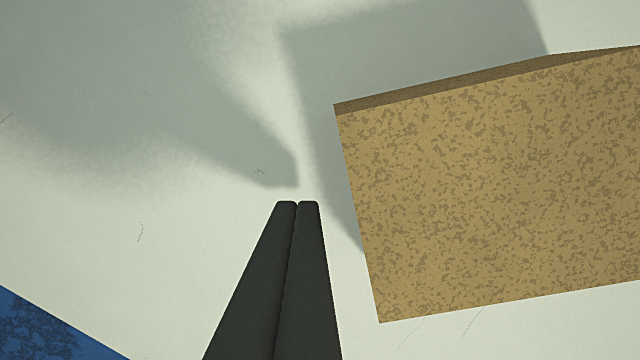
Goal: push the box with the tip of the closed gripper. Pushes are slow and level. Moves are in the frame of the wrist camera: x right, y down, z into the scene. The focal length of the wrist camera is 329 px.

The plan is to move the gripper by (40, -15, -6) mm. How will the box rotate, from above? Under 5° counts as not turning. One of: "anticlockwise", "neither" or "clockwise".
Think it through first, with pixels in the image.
The push goes from (298, 212) to (426, 166).
In the image, it goes mostly right.
The center of mass is at (469, 180). Projected to the push's height, it's at (464, 177).
The push's line passes above the center of mass.
Pushing right, above the center of mass, turns it clockwise.
Answer: clockwise
